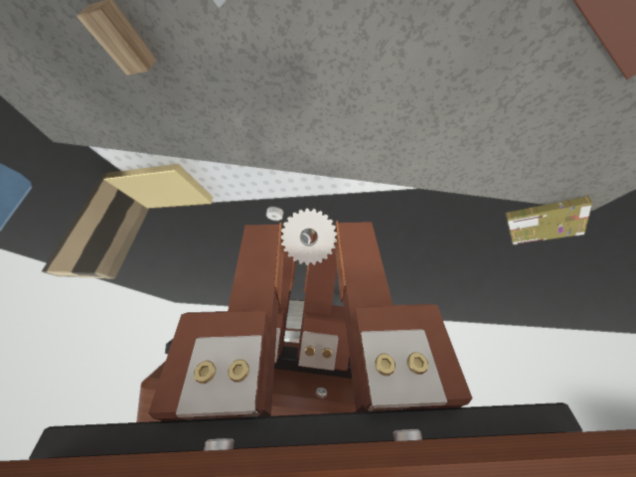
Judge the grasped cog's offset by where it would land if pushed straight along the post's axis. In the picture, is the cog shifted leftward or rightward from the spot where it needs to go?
It's shifted rightward.

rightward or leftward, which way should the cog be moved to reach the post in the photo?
leftward

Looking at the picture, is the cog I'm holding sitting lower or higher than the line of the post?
higher
